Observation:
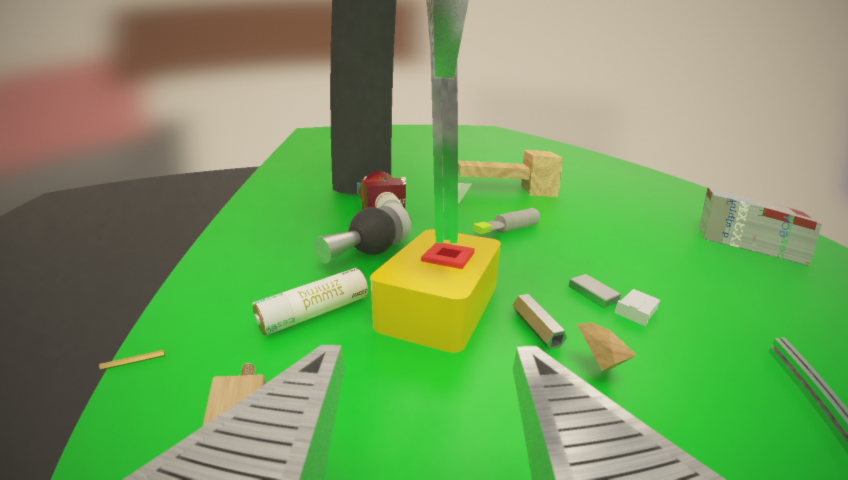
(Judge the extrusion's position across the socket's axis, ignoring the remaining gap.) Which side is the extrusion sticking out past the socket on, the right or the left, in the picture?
left

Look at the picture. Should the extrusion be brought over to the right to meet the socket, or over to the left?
right

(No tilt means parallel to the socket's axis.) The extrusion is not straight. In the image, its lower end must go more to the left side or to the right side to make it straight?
left

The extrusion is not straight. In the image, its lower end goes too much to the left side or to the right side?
right

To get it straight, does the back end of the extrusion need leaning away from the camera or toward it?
Away from the camera

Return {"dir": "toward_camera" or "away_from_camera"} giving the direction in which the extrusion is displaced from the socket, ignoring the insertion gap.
{"dir": "toward_camera"}

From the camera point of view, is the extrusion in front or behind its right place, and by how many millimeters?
In front, 28.9 mm

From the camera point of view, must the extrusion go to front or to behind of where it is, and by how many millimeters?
To behind, 28.9 mm

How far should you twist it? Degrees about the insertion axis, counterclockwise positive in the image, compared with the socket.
-17

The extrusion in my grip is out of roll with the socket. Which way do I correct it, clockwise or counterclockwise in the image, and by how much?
Clockwise, by 17°.
